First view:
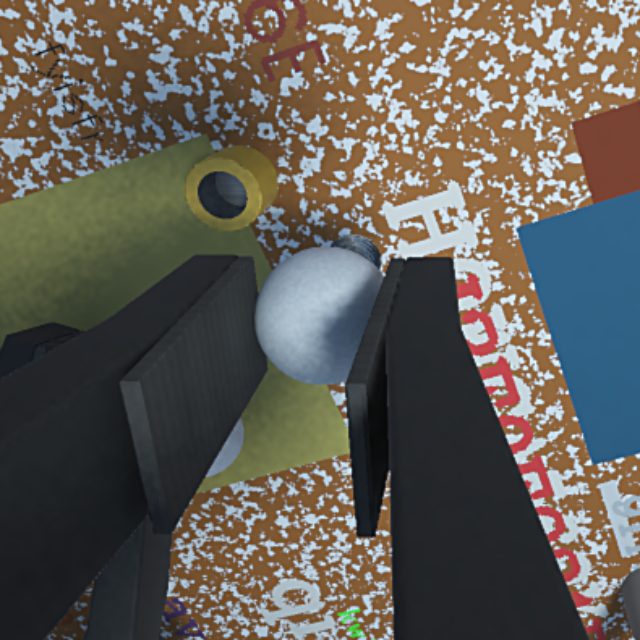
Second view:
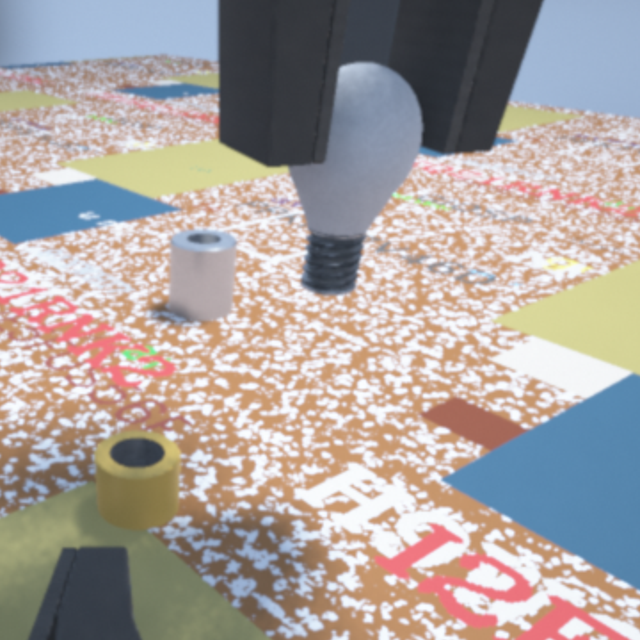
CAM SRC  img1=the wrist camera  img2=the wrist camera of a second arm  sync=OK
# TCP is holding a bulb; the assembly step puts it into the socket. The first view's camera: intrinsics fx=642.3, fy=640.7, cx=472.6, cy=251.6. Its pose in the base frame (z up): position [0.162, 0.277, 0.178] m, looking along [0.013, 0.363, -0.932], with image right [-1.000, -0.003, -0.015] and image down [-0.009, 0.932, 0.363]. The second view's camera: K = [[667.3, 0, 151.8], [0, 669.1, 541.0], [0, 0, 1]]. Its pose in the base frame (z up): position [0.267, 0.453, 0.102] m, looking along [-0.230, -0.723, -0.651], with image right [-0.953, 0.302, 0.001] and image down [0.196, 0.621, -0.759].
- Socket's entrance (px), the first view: (222, 195)
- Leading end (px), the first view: (354, 258)
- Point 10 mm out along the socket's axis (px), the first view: (207, 206)
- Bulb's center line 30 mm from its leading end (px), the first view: (322, 324)
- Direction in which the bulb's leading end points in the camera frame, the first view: [0.02, -0.36, 0.93]
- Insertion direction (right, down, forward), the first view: [0.02, -0.36, 0.93]
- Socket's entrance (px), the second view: (137, 452)
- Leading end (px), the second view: (327, 286)
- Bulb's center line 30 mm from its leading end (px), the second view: (355, 121)
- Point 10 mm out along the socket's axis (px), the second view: (136, 414)
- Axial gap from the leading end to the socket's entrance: 35.5 mm
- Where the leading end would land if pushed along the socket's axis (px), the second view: (302, 431)
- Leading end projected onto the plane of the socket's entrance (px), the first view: (379, 209)

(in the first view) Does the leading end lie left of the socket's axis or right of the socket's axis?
Right

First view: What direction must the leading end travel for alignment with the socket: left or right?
Left

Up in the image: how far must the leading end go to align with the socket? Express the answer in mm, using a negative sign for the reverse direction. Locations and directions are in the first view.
+3.6

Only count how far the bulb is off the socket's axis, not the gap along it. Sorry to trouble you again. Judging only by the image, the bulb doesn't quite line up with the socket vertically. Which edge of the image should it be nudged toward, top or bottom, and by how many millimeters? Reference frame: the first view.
Top, 3.6 mm

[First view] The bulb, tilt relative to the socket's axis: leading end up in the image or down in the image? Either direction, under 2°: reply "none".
none
